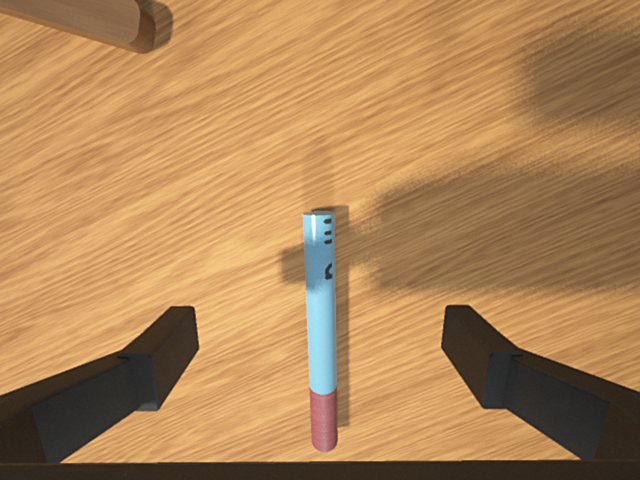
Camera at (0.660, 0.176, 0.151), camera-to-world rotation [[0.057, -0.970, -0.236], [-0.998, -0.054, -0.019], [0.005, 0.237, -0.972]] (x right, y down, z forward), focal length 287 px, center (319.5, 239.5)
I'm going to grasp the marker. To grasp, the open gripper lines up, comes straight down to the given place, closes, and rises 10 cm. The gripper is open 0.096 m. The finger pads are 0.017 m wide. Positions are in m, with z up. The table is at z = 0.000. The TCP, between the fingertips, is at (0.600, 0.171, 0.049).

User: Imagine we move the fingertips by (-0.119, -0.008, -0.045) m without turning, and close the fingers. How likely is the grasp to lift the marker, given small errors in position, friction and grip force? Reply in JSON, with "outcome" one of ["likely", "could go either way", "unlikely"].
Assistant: {"outcome": "unlikely"}
